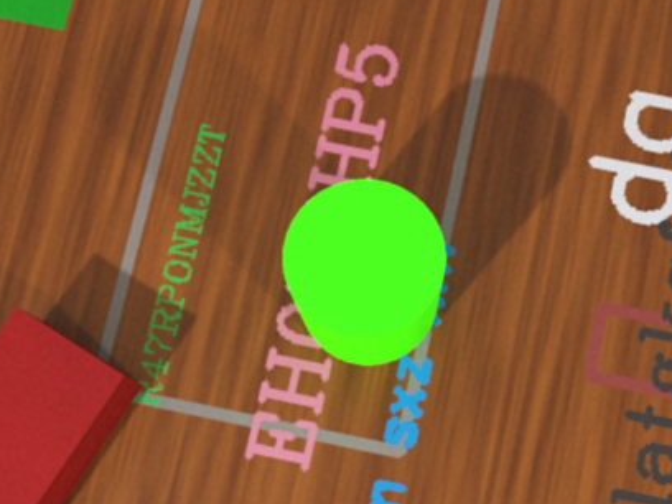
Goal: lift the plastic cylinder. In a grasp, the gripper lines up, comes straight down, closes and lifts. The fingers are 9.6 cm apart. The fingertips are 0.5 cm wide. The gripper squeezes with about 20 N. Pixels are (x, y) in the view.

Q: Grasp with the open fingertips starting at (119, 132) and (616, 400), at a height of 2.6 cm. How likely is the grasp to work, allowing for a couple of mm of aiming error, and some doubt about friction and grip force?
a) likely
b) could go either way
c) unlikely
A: b
